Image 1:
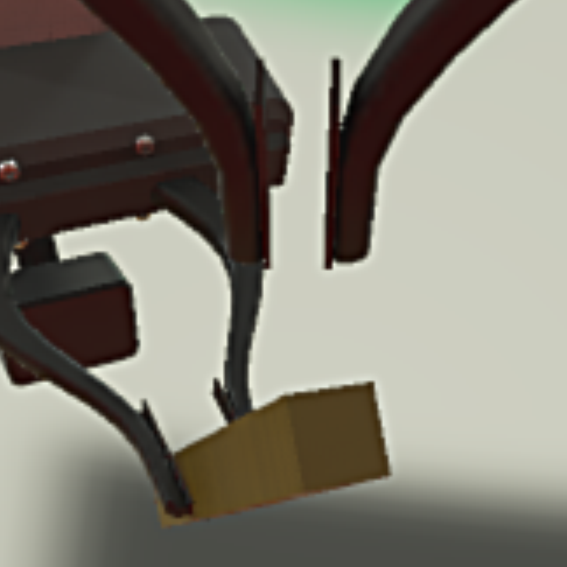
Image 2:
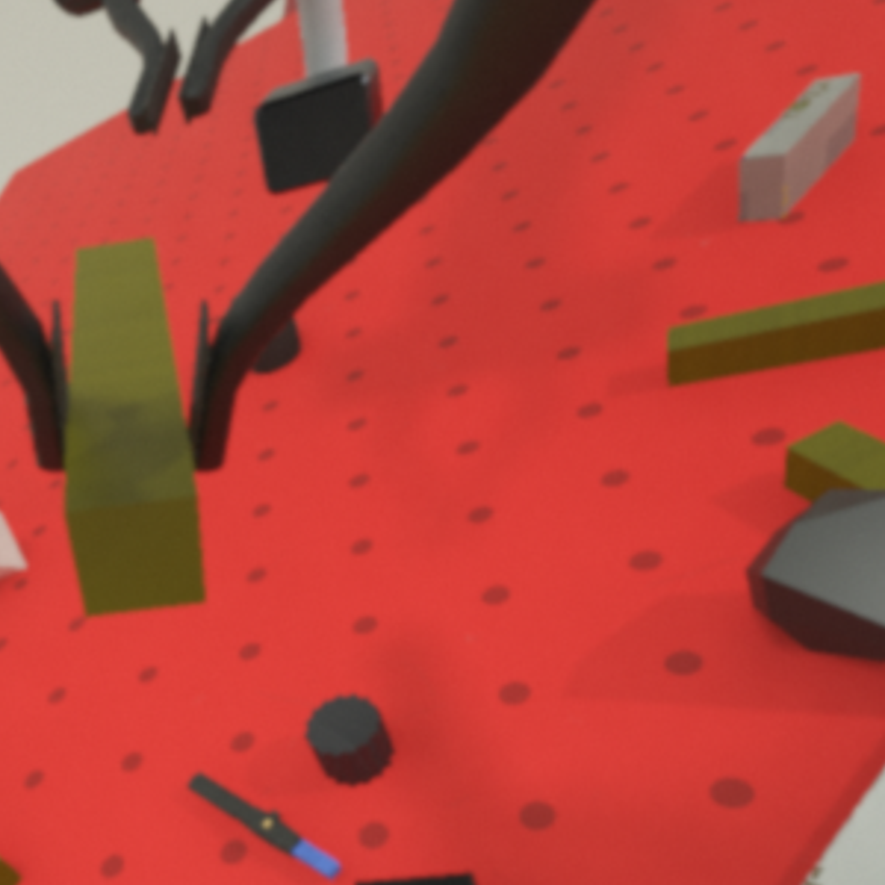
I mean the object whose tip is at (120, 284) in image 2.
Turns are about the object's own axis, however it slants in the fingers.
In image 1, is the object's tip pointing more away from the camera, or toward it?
Toward
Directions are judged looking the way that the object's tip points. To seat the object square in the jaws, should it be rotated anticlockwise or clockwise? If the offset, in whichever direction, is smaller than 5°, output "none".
Clockwise
